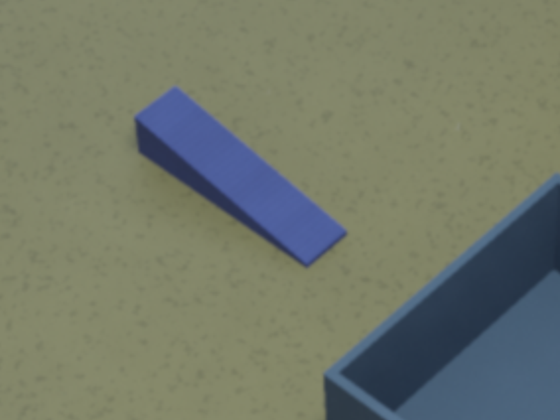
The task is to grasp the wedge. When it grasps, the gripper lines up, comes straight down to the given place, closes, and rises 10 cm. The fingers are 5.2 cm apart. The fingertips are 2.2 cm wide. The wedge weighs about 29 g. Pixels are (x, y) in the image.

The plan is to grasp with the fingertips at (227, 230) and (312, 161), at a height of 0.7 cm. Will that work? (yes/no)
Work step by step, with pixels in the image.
Way in: clear.
The fingers overlap it by 0.5 cm from their tips.
Width at the pads: 2.4 cm
Once gripped, the pads press on it head-on.
Weight: about 29 g
Center of mass: (218, 166), 2.8 cm horizontally from the middle of where it's gripped
The pads can hold that.
Answer: yes
